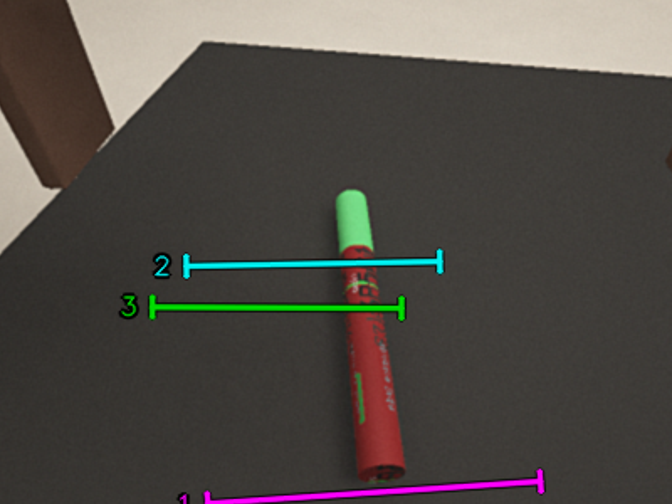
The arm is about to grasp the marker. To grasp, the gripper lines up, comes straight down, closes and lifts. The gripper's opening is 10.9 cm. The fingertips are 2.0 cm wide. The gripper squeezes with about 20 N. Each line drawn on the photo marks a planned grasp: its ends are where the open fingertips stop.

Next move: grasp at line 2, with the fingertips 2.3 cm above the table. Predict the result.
The fingers miss it, and close on air.
